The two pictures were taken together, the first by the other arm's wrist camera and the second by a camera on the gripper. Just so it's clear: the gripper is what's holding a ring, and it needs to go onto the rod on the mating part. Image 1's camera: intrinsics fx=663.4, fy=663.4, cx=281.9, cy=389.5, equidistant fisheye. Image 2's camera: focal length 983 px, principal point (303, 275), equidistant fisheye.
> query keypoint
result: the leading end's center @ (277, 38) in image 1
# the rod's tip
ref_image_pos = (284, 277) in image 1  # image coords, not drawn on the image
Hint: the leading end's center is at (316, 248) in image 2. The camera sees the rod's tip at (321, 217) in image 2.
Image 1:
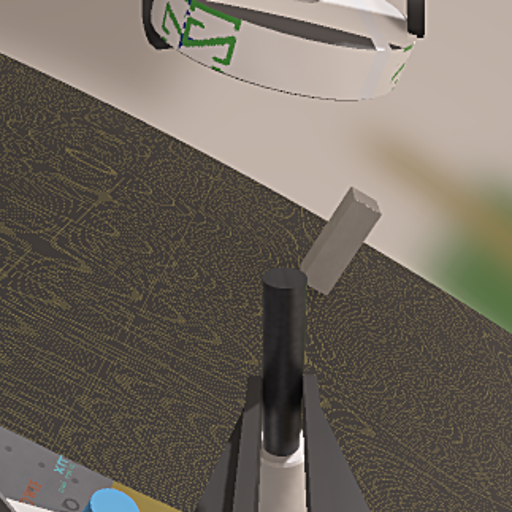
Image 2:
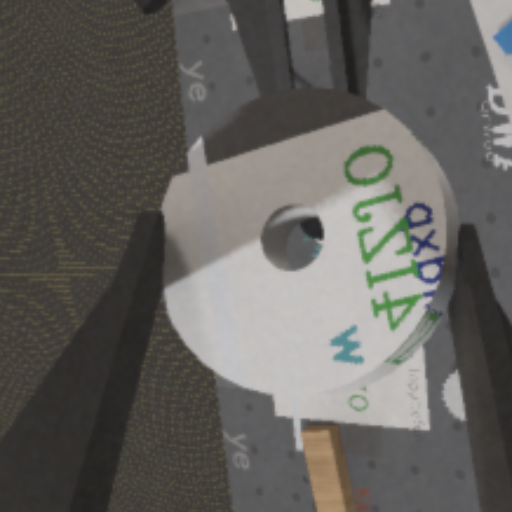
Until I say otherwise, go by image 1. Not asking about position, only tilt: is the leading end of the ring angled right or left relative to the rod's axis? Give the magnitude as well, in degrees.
Left, 15°
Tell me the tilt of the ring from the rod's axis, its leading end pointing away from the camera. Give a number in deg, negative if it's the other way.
14
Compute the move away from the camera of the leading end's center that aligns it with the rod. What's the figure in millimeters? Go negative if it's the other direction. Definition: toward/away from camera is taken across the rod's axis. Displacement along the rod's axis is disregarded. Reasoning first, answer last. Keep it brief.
Leading end at (277, 38), rod at (284, 277)
Gap along the axis ≈ 40.5 mm
Pushed straight on, it lands at (273, 266)
Its miss has a component of 10.5 px farther from the camera
Scale that way ≈ 2.61 px/mm
Offset = 10.5 / 2.61 = 4.0 mm
Final answer: -4.0
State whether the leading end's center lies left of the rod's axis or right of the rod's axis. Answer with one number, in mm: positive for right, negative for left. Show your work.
Leading end at (277, 38), rod at (284, 277)
Gap along the axis ≈ 40.5 mm
Pushed straight on, it lands at (273, 266)
Its miss has a component of 11.2 px left
Scale that way ≈ 5.68 px/mm
Offset = 11.2 / 5.68 = 2.0 mm
Final answer: -2.0
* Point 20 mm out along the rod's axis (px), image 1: (287, 168)
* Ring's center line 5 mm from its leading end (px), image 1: (286, 10)
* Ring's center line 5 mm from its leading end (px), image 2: (302, 241)
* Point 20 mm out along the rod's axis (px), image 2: (311, 218)
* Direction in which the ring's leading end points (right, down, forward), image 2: [0.37, 0.13, 0.92]
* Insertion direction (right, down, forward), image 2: [0.09, -0.07, 0.99]
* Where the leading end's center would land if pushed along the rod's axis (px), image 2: (335, 239)
